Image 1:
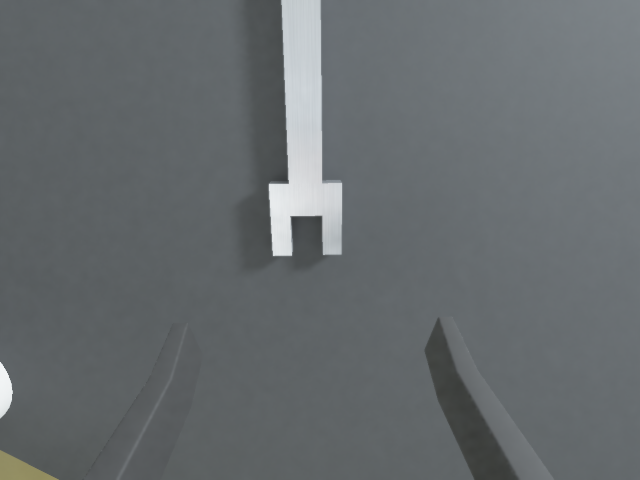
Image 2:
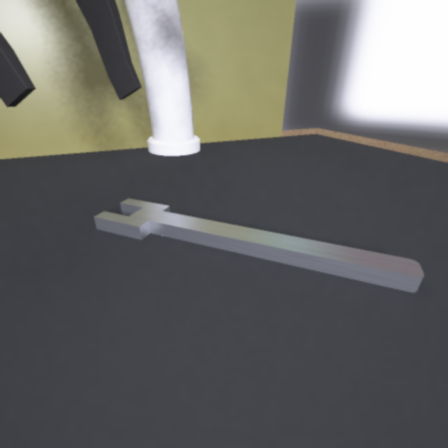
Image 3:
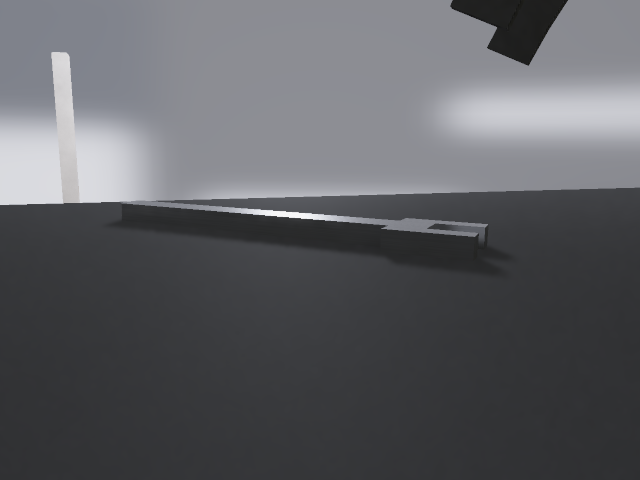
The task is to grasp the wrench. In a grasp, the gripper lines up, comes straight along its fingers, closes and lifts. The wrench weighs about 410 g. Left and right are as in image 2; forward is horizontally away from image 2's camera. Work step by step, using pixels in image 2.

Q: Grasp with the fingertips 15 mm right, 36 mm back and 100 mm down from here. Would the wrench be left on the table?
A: Open fingertips: (66, 282) and (150, 222)
Their height above the table: -4 mm
Way in: a finger hits the wrench at (130, 203).
Answer: Yes
